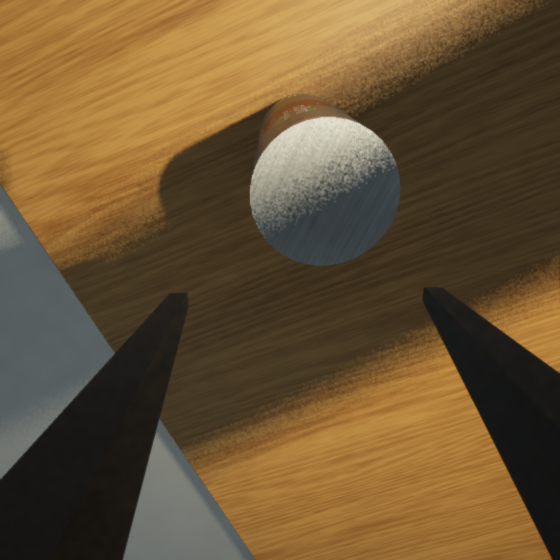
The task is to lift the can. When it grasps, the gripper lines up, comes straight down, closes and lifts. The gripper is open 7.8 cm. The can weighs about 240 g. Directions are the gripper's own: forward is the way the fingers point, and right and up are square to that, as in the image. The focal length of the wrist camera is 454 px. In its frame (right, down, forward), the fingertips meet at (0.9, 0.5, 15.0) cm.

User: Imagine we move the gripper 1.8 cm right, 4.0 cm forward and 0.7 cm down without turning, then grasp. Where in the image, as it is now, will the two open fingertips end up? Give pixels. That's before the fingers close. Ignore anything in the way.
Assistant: (248, 269) and (435, 265)

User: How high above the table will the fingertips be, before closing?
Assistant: 11.8 cm

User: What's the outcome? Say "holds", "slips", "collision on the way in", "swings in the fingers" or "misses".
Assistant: misses
